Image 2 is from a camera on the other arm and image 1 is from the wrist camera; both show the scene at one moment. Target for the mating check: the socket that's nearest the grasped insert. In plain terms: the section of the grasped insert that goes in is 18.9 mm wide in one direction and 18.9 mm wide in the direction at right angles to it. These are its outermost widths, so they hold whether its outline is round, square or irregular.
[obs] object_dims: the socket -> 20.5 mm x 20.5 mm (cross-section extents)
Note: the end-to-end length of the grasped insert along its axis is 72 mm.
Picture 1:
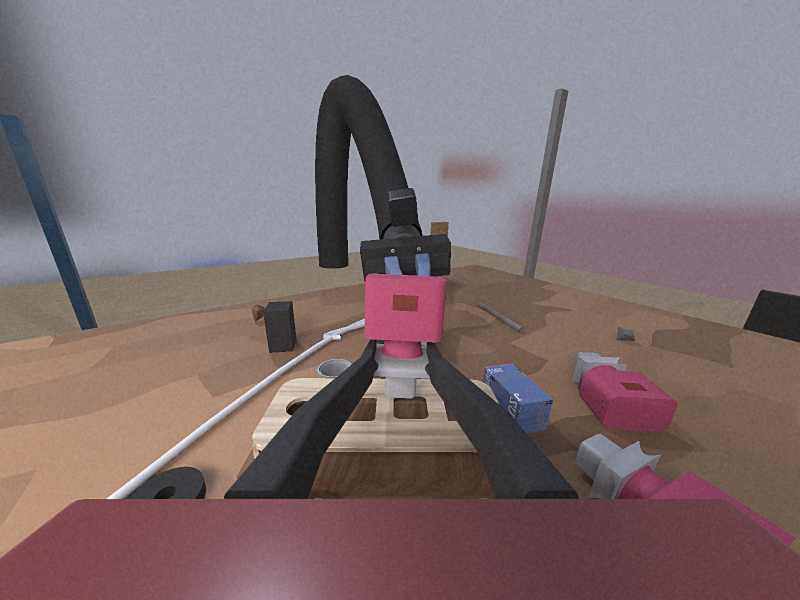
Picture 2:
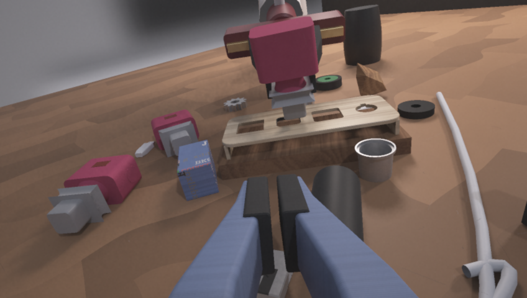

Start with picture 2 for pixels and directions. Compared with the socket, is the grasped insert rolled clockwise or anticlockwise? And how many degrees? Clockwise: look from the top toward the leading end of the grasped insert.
clockwise, 2°
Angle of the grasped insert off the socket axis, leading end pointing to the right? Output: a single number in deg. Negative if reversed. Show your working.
Leading end at [294, 113]
50 mm back along its center line: [285, 56]
If it were straight, that would be at [286, 53]
The difference has a component of 1.8 px to the left
At about 1.32 px/mm, that's 1.8 / 1.32 = 1.4 mm
Its top leans asin(1.4 / 50) = 2° that way, so its leading end points to the right
Answer: 2
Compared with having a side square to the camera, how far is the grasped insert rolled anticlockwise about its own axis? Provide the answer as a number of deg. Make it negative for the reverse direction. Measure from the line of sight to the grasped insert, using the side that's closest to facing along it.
-1
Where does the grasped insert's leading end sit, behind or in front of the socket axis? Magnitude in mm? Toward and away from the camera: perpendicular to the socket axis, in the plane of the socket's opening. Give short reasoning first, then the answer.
Picture 2: leading end at [294, 113], socket at [288, 120]
Picture 1: leading end at [400, 390], socket at [410, 407]
Let g be the gap along the axis, d the offset away from picture 2's camera, and s the offset to the right in picture 2
s ≈ 6.6 mm
In picture 2 it looks 5.3 mm out along the axis: 0.93 g + 0.38 d - 0.01 s = 5.3
In picture 1 it looks 9.3 mm out along the axis: 0.78 g - 0.63 d - 0.04 s = 9.3
Solving: g = 8.0 mm, d = -5.3 mm
Answer: in front, 5.3 mm
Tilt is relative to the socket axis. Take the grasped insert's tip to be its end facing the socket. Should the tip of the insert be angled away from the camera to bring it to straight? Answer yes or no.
no
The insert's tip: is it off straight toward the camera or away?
Away, by 9°.
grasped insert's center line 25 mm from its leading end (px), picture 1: [402, 353]
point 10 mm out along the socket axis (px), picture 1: [410, 393]
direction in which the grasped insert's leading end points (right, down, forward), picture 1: [-0.05, 0.98, 0.19]
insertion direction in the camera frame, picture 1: [-0.02, 0.94, 0.35]
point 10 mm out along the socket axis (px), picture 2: [286, 110]
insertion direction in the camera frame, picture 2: [0.17, 0.88, 0.45]
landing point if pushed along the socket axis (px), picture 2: [296, 121]
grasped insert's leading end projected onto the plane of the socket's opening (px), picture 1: [399, 401]
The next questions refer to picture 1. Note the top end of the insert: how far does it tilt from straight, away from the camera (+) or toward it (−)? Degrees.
9°
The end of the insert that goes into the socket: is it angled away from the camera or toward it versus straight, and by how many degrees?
Toward the camera, 9°
